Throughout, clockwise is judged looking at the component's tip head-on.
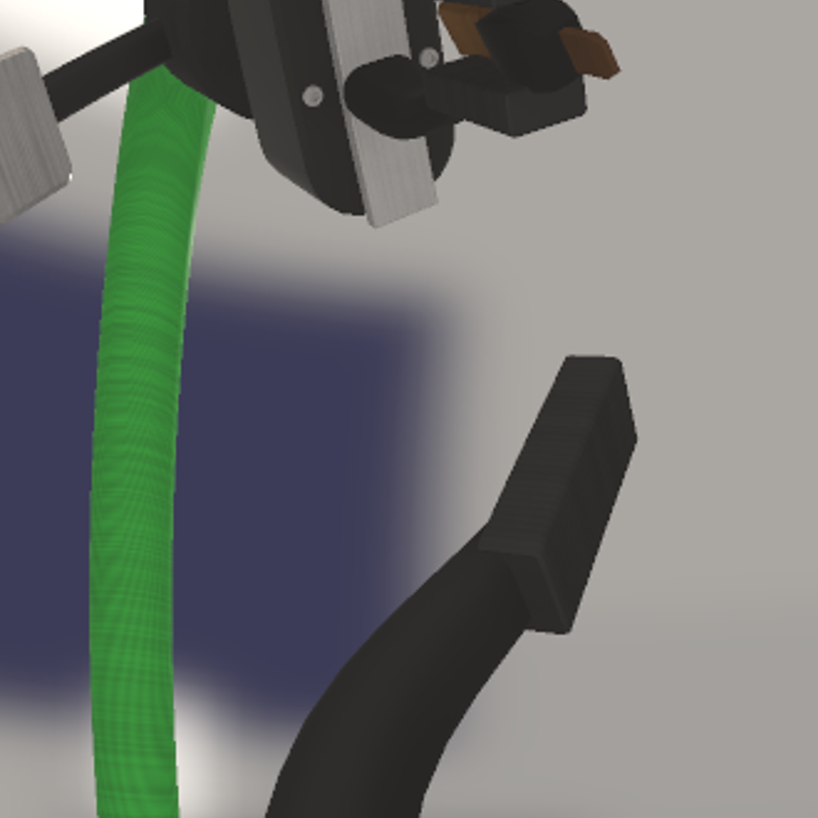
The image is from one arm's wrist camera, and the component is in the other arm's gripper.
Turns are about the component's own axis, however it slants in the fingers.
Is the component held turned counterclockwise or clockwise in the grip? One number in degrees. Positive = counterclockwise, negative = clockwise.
20
